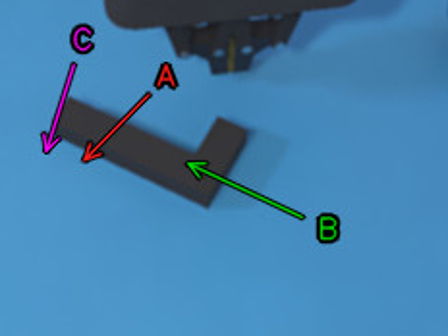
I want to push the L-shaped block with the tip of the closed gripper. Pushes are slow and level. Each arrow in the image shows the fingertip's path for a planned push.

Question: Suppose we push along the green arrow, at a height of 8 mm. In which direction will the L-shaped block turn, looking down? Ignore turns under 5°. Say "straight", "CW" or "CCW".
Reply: straight
